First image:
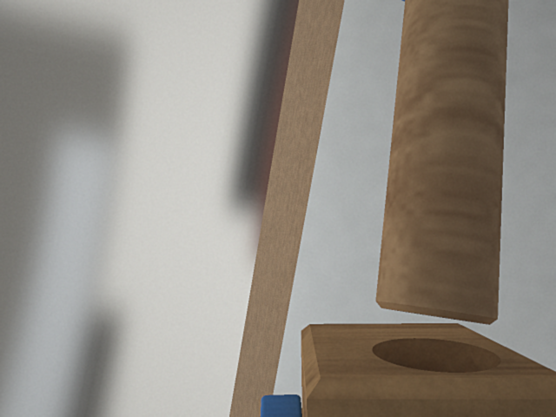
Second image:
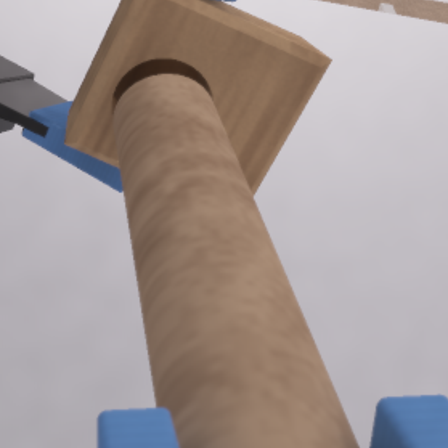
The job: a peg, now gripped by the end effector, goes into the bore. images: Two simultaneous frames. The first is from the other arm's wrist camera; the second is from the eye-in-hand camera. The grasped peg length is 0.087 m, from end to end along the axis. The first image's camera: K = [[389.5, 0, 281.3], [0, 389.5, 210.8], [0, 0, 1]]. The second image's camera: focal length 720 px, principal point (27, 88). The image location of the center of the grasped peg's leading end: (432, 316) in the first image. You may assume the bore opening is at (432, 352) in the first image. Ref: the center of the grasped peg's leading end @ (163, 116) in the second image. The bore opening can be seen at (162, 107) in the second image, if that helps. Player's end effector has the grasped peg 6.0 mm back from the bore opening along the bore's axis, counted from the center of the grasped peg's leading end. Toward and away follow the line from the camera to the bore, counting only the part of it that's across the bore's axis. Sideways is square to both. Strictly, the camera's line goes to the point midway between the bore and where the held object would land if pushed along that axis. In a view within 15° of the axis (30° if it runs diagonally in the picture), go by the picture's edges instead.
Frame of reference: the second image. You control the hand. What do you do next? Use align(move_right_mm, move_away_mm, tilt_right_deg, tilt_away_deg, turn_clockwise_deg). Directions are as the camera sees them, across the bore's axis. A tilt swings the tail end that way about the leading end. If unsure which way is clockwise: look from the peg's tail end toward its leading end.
align(0.3, 0.1, 0, -12, 0)
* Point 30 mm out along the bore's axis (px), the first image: (425, 172)
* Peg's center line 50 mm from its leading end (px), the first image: (451, 48)
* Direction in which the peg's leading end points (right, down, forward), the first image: [-0.15, 0.97, -0.21]
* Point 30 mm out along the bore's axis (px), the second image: (178, 164)
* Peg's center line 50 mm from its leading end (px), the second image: (219, 315)
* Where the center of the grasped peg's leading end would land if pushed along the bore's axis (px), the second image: (160, 107)
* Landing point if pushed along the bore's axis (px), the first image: (434, 353)
